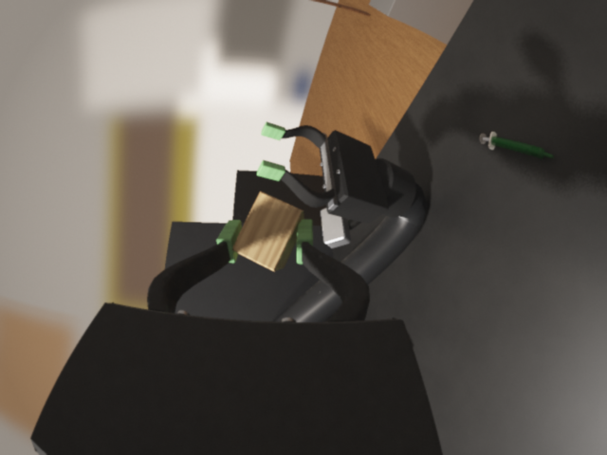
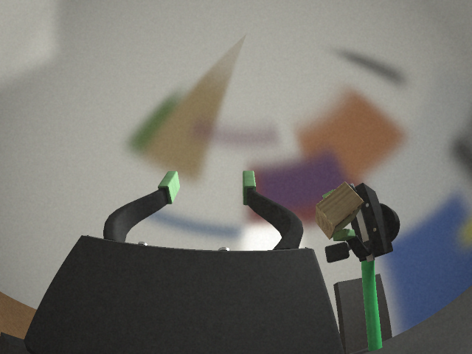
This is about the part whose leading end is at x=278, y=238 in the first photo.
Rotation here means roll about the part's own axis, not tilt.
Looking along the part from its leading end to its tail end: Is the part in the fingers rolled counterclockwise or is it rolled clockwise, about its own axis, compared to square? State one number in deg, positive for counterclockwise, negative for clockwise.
25
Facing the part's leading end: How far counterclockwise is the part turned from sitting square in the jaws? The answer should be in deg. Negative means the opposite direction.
25
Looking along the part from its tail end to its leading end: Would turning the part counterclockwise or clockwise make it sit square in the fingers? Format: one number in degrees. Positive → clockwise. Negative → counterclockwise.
-25
